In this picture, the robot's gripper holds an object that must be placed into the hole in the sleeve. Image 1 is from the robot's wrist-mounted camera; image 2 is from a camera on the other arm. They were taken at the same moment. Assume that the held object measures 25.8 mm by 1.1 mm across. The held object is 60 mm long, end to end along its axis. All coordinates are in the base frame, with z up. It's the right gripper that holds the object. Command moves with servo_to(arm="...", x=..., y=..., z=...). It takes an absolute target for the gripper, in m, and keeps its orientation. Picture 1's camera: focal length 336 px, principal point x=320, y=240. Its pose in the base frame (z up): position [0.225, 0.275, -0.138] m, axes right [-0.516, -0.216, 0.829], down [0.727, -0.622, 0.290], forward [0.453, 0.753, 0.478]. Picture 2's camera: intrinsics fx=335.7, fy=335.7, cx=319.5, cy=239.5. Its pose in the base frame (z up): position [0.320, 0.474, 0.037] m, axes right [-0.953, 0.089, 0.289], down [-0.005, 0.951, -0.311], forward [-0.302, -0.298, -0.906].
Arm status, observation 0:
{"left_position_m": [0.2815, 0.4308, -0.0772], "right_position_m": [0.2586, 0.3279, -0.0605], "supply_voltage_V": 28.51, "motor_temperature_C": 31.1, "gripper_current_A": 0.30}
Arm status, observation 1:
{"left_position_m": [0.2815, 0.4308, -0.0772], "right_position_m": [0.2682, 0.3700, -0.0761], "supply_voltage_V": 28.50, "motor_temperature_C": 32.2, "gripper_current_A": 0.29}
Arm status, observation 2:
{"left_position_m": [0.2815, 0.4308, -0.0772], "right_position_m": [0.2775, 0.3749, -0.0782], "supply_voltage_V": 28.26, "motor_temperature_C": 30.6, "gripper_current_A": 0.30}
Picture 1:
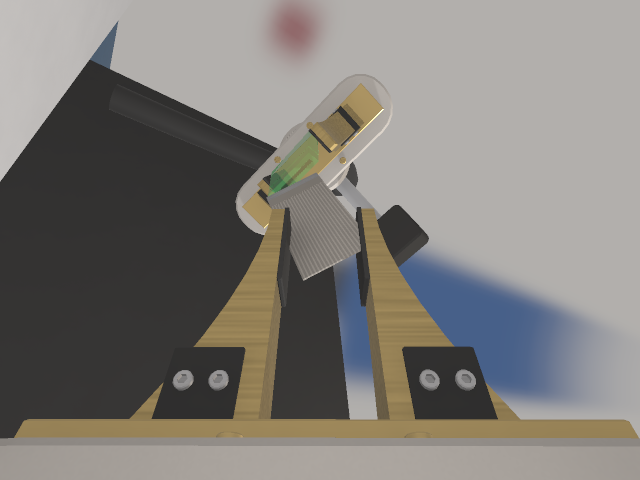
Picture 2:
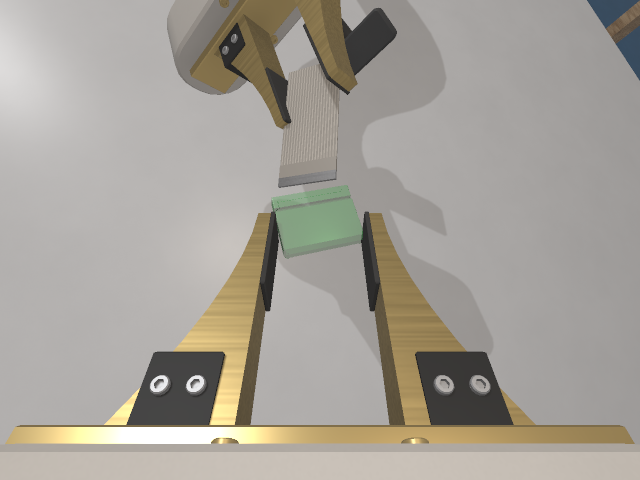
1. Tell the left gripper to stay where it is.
servo_to(arm="left", x=0.2815, y=0.4308, z=-0.0772)
